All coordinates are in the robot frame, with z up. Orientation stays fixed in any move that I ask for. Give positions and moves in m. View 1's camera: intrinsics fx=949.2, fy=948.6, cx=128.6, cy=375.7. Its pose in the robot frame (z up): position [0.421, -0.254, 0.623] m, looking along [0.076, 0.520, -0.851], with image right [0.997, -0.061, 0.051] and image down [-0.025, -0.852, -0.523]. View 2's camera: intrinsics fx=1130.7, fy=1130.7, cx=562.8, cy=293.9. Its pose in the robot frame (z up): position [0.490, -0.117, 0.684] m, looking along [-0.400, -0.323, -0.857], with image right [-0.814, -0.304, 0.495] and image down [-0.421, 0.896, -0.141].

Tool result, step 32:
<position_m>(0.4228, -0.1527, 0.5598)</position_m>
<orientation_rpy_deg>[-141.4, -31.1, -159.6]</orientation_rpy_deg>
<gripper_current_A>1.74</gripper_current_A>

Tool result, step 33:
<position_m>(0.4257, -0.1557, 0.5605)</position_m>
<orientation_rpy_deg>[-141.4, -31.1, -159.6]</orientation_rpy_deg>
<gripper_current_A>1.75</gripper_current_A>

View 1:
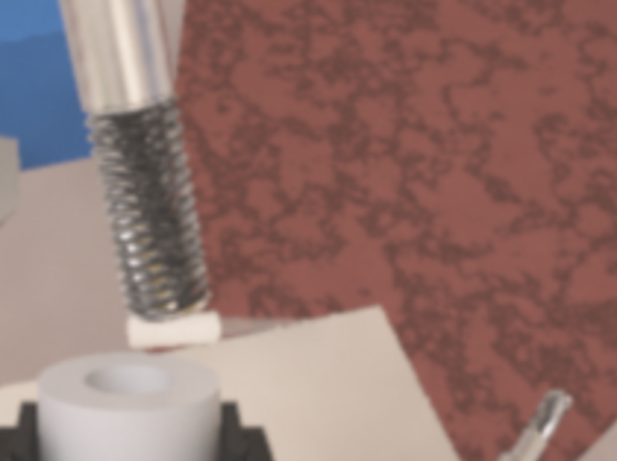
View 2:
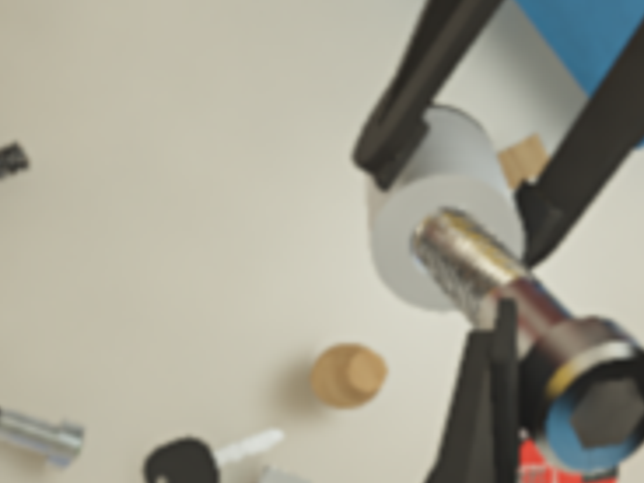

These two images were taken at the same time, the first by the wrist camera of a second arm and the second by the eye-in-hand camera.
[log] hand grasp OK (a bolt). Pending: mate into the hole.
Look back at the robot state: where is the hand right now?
(0.4257, -0.1557, 0.5605)
